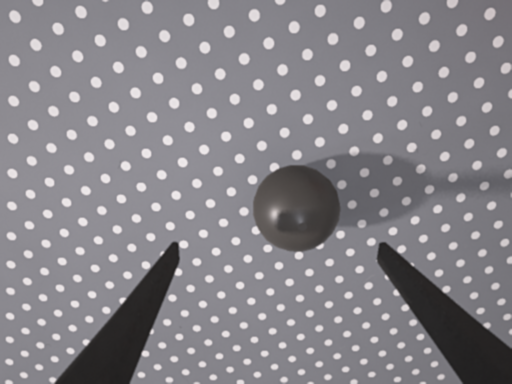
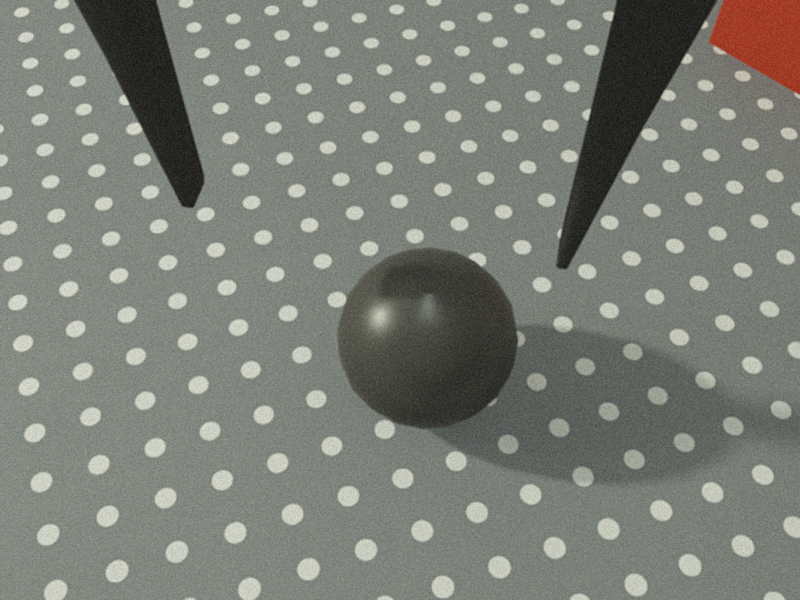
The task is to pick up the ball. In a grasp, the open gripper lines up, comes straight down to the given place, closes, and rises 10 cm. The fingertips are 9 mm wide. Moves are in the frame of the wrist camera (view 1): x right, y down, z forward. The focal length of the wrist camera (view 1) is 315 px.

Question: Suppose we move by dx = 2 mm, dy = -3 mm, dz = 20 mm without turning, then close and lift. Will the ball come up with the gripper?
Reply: No.
